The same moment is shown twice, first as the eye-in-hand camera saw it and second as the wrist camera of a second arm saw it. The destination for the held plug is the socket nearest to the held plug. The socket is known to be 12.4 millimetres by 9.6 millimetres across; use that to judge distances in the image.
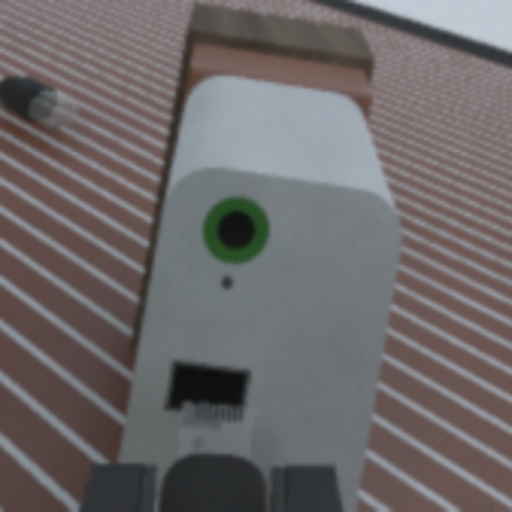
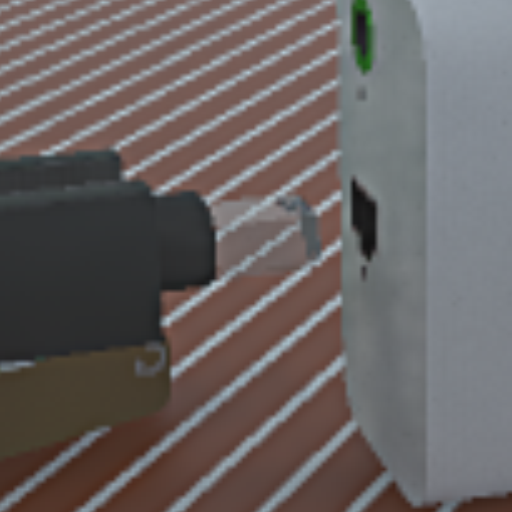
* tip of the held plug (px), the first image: (217, 425)
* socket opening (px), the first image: (207, 390)
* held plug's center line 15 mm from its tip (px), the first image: (213, 494)
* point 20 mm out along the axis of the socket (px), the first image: (201, 475)
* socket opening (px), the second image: (364, 215)
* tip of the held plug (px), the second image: (309, 226)
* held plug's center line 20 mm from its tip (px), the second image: (170, 241)
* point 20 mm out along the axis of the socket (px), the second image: (227, 230)
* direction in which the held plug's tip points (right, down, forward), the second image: [0.97, -0.11, 0.22]
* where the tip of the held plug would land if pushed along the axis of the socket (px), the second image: (368, 220)
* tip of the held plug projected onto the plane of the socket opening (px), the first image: (218, 391)
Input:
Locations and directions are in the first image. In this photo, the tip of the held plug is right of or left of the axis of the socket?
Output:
right
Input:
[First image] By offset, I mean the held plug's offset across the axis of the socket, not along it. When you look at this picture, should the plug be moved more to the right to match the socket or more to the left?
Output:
left
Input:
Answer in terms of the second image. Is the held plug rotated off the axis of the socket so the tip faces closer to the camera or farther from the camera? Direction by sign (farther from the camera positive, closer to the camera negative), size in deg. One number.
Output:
0
